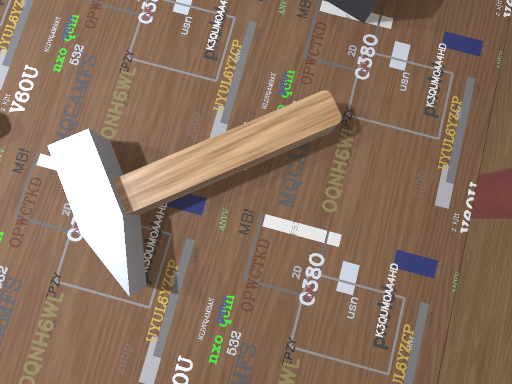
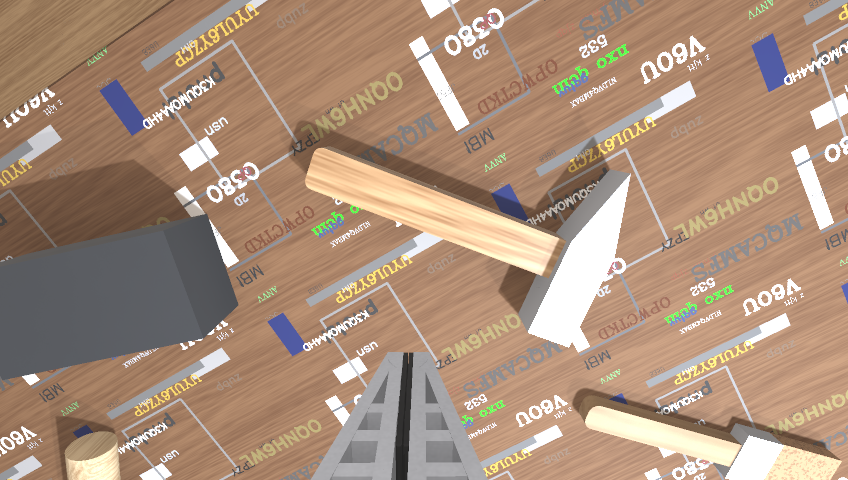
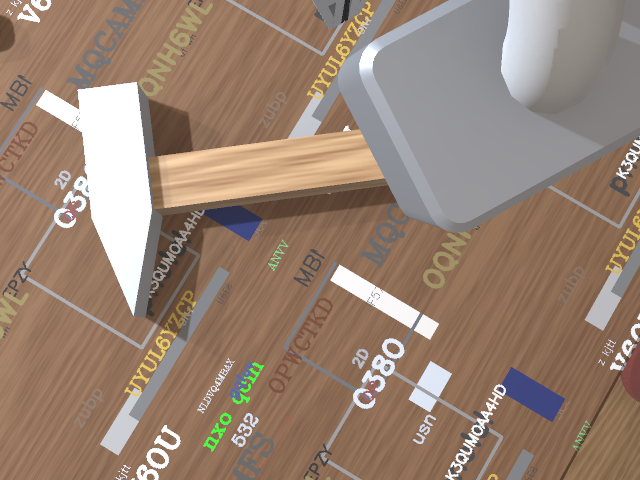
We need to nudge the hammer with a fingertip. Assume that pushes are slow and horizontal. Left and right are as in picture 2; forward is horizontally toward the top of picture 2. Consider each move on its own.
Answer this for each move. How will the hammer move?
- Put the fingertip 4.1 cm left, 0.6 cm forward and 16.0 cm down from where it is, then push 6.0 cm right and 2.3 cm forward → It slides, and turns clockwise by about 25° (seen from above).
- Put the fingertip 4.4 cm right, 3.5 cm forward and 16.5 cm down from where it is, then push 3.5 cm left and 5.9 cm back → It slides, and turns counterclockwise by about 40° (seen from above).
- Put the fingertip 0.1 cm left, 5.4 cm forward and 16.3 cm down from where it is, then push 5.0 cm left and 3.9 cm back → It slides, and turns counterclockwise by about 15° (seen from above).
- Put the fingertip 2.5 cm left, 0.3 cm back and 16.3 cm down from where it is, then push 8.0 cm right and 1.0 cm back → It slides, and turns clockwise by about 20° (seen from above).
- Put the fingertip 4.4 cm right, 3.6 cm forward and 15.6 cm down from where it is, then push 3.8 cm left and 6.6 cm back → It slides, and turns counterclockwise by about 40° (seen from above).
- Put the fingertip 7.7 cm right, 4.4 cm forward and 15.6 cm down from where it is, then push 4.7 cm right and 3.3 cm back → It slides, and turns clockwise by about 30° (seen from above).
